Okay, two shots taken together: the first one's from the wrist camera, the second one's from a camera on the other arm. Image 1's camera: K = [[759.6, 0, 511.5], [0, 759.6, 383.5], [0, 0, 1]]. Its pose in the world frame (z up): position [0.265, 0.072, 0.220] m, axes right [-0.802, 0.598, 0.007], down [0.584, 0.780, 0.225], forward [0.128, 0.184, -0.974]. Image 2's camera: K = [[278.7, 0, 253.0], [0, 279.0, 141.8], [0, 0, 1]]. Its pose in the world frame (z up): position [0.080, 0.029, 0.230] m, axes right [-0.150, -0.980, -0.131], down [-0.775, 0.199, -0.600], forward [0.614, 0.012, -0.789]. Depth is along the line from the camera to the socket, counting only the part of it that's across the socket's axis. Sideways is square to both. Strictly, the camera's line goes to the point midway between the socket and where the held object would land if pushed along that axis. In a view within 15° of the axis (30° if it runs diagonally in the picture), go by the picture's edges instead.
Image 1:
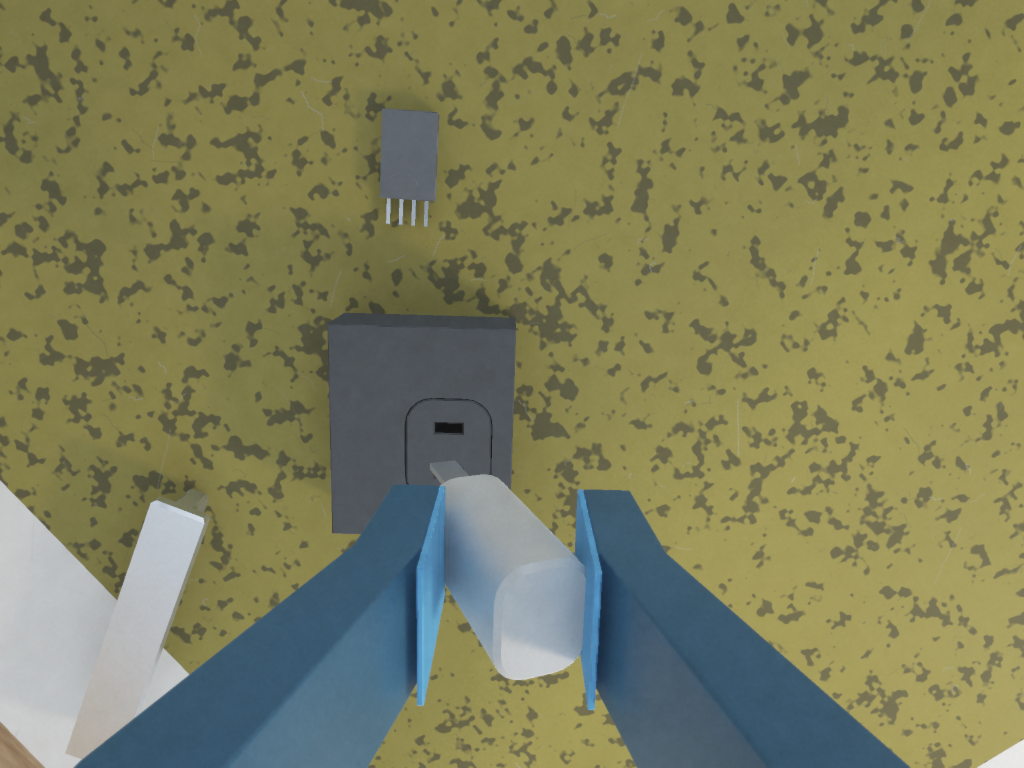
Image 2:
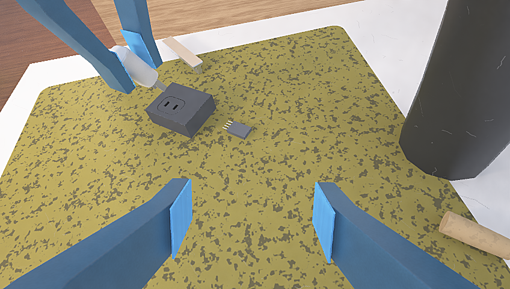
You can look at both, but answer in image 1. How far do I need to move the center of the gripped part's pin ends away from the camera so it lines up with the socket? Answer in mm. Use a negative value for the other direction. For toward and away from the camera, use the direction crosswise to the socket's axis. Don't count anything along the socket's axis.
-1.2
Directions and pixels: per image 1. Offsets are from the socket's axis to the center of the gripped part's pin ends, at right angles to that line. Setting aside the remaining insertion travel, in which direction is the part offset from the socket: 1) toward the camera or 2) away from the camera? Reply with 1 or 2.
2
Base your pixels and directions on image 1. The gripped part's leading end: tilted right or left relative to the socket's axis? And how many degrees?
22° left
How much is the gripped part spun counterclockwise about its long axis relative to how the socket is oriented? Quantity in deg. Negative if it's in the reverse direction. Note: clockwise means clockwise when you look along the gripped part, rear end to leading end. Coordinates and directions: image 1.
0
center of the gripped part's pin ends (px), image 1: (441, 488)
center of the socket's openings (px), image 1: (448, 450)
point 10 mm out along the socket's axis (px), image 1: (445, 462)
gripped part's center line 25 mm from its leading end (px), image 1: (476, 533)
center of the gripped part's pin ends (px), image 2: (161, 87)
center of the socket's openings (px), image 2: (171, 105)
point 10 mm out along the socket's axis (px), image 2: (167, 98)
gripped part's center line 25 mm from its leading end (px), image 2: (144, 75)
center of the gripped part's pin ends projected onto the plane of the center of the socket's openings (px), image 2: (170, 105)
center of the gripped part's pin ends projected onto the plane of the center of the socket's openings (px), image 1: (449, 455)
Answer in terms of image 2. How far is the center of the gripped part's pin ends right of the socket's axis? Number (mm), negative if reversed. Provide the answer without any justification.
-1.0
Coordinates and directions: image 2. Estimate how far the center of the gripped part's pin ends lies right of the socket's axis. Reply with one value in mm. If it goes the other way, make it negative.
-1.0
